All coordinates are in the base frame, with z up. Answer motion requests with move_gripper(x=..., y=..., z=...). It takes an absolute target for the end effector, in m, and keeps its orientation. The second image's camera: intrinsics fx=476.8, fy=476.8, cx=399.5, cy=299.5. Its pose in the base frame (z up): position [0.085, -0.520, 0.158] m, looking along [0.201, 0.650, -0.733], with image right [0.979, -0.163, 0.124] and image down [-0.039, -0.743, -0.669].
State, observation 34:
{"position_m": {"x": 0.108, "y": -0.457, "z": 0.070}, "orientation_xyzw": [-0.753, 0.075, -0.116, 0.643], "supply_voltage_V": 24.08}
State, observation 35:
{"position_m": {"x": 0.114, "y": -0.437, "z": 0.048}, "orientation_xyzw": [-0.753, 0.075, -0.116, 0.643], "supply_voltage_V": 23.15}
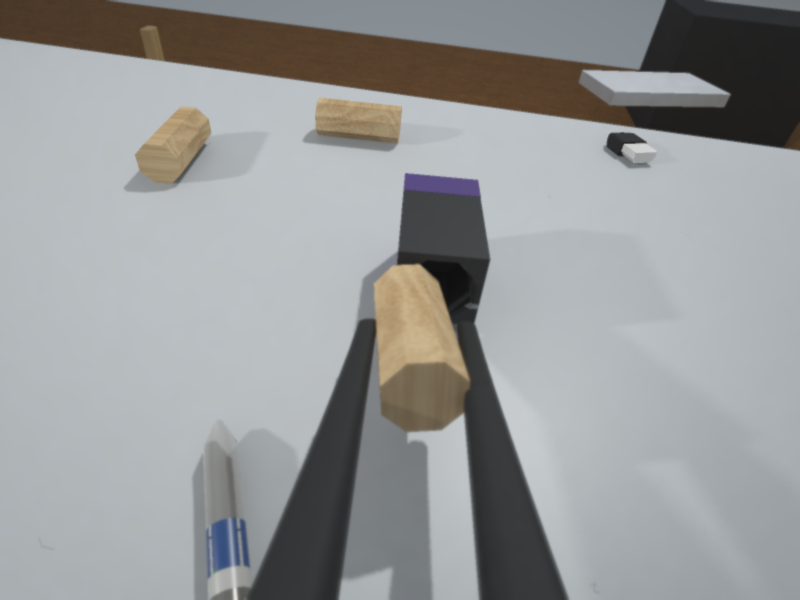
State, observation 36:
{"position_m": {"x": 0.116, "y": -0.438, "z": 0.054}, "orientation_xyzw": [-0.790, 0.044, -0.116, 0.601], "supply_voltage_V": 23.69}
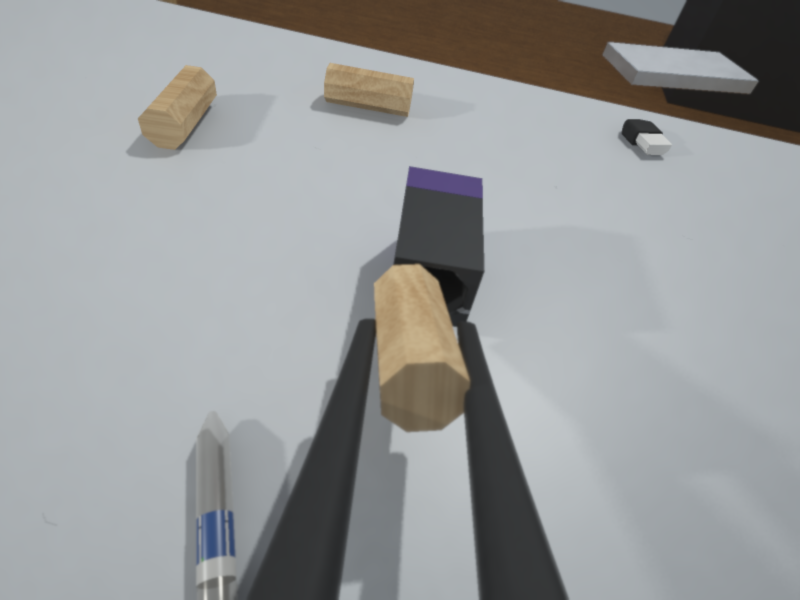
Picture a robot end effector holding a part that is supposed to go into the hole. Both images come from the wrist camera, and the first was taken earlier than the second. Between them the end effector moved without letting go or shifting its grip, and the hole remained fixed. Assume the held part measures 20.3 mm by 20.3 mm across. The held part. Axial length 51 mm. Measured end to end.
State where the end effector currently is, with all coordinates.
{"x": 0.116, "y": -0.438, "z": 0.054}
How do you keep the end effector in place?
move_gripper(x=0.116, y=-0.438, z=0.054)
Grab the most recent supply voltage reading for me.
23.69 V
